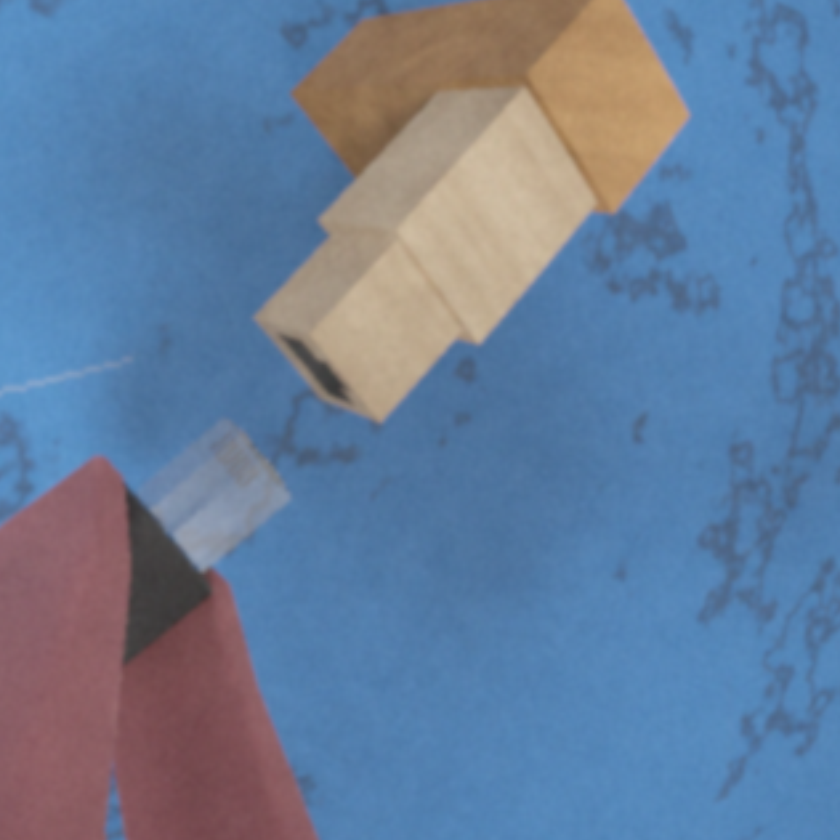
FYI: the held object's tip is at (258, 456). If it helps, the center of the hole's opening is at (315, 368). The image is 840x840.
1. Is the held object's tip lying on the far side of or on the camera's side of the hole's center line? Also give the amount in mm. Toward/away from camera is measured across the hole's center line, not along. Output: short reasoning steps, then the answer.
Tip at (258, 456), hole at (315, 368)
Gap along the axis ≈ 12.6 mm
Pushed straight in, it lands at (325, 385)
Its miss has a component of 5.3 px away from the camera
Scale that way ≈ 1.85 px/mm
Offset = 5.3 / 1.85 = 2.9 mm
Answer: Far side, 2.9 mm

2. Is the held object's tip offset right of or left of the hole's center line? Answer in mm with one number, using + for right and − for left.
2.3

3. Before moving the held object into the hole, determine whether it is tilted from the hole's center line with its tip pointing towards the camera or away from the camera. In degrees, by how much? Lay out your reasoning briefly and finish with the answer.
If it were straight, the held object would be seen about 81° from end-on
It's seen about 84° from end-on
Its back end leans 84 - 81 = 3° away from the camera, so its tip points towards the camera
Answer: Towards, 3°

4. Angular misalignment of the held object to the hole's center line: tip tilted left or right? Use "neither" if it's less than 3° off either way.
Right

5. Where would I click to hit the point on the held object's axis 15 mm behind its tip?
(167, 533)

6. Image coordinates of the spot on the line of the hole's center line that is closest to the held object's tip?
(247, 441)
